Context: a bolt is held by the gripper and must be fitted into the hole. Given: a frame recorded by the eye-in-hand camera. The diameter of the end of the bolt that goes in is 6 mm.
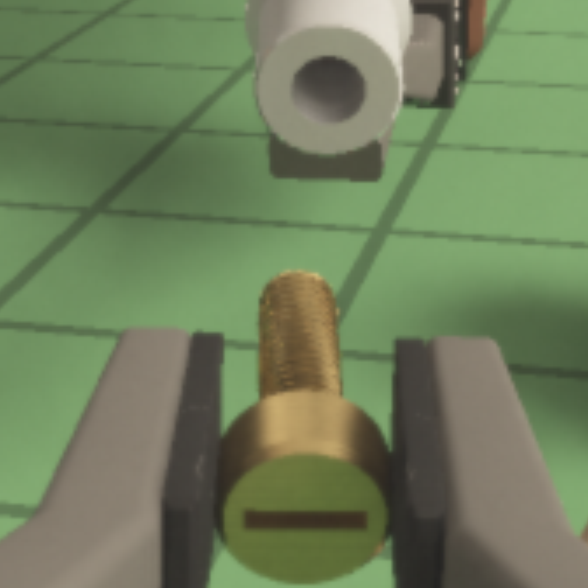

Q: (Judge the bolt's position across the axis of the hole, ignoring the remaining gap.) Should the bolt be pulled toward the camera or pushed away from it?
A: pulled
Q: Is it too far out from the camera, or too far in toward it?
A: Too far out from the camera, 2.0 mm.
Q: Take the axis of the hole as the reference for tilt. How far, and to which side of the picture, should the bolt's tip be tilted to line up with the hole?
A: 2° to the right
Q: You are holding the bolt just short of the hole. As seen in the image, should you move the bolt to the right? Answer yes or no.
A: Yes
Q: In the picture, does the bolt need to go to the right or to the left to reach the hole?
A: It needs to go to the right.
